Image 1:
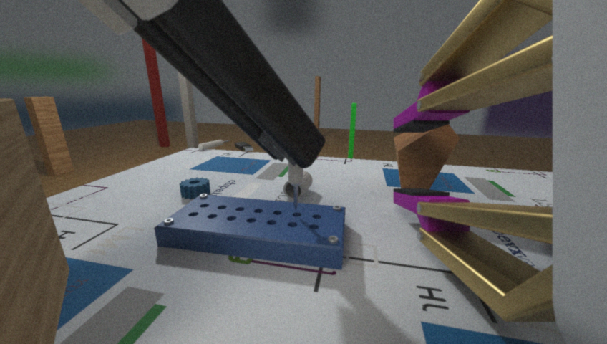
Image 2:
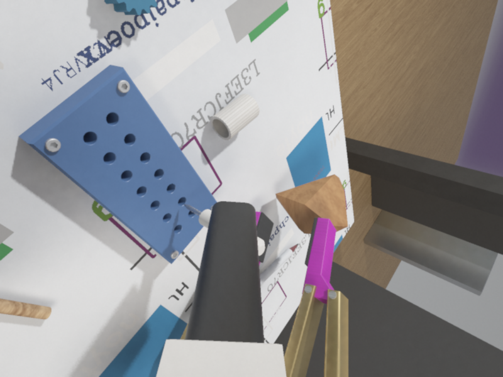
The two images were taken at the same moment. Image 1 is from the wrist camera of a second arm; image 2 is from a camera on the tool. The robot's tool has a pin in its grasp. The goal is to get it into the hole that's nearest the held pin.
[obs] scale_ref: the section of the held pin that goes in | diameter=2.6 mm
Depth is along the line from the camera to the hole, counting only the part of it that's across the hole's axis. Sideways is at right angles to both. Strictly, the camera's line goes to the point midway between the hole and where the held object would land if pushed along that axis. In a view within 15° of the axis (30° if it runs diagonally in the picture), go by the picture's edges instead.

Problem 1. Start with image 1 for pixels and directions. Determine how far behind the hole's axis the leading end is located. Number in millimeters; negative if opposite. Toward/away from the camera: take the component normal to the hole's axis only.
-1
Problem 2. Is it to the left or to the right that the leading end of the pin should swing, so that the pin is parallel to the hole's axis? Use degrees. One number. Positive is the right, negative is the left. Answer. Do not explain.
0.0
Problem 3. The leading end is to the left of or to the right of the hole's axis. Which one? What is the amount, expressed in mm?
Left, 1 mm
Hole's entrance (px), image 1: [297, 214]
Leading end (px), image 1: [295, 210]
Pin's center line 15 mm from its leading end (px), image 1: [295, 187]
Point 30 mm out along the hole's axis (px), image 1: [297, 168]
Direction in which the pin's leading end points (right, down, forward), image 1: [-0.01, 0.95, 0.31]
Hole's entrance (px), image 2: [182, 201]
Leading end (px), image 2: [184, 204]
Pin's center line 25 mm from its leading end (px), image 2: [212, 221]
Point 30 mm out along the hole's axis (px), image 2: [216, 221]
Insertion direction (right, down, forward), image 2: [-0.73, -0.33, 0.59]
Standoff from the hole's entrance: 3 mm
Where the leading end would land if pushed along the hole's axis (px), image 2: [180, 202]
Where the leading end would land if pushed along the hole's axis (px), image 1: [295, 215]
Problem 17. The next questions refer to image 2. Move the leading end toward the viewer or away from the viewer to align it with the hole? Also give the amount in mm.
Away, 1 mm
